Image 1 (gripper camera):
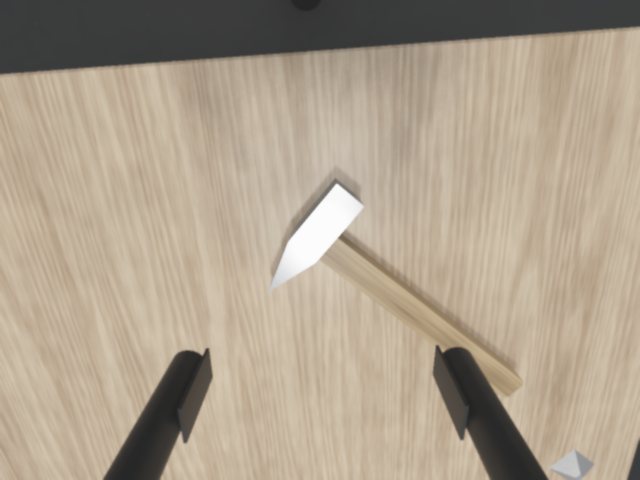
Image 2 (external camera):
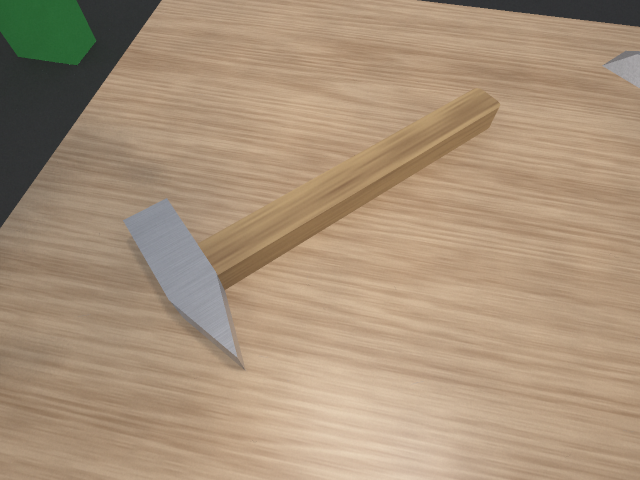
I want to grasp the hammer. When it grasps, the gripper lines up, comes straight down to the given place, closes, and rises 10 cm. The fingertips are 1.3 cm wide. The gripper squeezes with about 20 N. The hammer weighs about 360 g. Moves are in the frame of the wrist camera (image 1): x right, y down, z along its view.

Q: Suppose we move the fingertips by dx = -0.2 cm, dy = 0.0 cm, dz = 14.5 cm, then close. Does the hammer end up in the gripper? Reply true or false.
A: false

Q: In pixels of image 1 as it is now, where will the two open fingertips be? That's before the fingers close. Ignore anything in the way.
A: (264, 299) and (372, 297)
